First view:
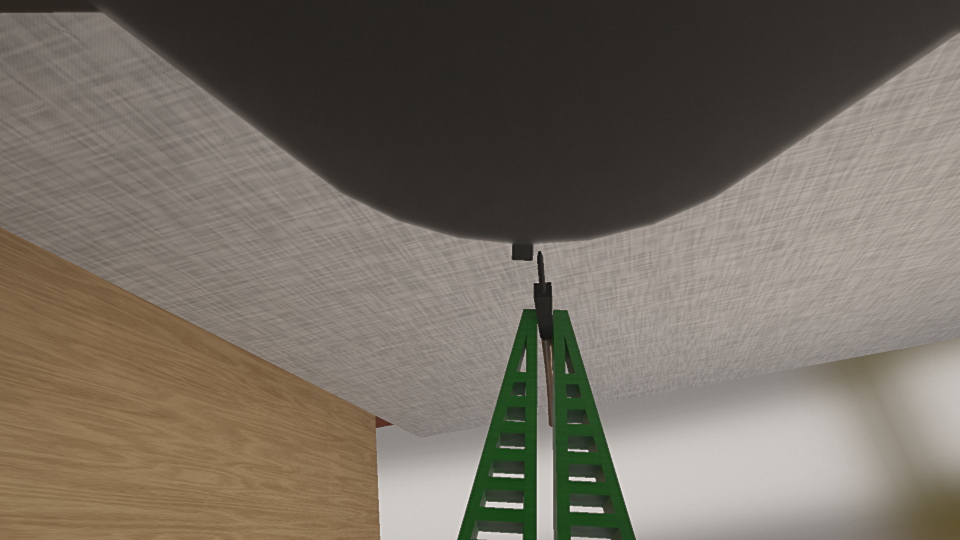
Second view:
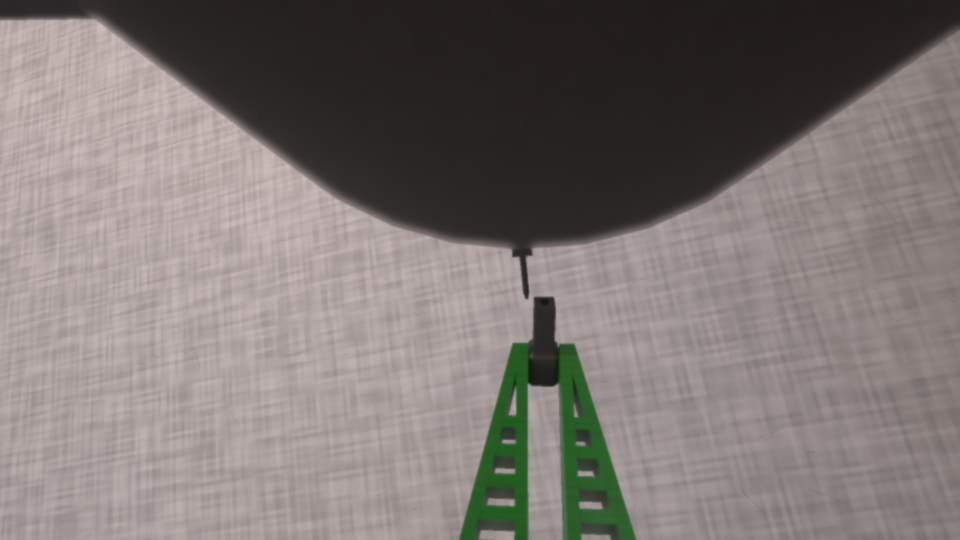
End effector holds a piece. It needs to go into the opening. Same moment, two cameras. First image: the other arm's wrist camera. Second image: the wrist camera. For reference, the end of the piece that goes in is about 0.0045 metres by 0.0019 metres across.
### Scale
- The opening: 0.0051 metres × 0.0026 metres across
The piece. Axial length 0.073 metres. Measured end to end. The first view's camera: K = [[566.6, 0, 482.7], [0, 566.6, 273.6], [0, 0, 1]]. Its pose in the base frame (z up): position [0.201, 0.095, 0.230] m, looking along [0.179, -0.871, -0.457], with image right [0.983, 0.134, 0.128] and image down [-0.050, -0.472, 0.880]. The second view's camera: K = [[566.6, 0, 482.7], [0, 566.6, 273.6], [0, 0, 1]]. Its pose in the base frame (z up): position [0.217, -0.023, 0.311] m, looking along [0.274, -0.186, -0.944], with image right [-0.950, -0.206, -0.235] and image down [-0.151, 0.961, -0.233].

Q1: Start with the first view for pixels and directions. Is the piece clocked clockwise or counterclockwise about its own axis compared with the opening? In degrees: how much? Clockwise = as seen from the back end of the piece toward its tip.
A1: Unclear from this view: probably between 28° clockwise and 4° counterclockwise. I'd look again from closer, or from another side.

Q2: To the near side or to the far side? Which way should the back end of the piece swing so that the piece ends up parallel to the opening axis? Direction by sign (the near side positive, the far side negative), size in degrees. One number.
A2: +5

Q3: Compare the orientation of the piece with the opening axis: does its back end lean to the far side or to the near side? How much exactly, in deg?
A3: Far side, 5°

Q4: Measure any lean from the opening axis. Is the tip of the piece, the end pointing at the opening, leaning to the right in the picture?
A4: No

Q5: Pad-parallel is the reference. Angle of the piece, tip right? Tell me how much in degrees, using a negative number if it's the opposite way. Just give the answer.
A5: -6

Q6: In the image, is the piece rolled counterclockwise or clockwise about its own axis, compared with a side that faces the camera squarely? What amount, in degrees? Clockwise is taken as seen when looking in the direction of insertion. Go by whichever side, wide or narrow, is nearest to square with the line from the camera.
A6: Unclear from this view: somewhere between 10° clockwise and 23° counterclockwise. A closer look or another angle would help.

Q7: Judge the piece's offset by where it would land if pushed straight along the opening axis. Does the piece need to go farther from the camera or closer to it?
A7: Closer to the camera, by 2 mm.

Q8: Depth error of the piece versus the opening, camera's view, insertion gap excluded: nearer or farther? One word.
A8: farther

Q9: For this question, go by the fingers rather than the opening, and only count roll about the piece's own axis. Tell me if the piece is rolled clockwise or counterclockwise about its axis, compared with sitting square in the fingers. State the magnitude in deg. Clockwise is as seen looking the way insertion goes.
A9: Hard to tell from this view: somewhere between 9° clockwise and 23° counterclockwise. A closer look or another angle would help.

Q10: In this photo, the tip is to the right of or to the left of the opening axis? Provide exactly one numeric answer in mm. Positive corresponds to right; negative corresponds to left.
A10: +5

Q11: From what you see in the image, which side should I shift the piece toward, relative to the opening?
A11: The left
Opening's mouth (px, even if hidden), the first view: (522, 254)
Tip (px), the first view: (539, 252)
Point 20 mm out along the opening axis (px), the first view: (521, 311)
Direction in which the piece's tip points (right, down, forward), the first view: [-0.12, -0.83, -0.54]
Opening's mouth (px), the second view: (544, 301)
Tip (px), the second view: (526, 298)
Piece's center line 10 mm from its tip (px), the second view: (523, 265)
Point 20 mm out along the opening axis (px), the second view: (546, 236)
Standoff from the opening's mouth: 0 mm
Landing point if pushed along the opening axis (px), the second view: (526, 298)
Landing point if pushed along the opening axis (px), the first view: (539, 252)

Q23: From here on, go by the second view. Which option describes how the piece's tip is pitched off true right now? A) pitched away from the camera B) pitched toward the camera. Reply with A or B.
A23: B
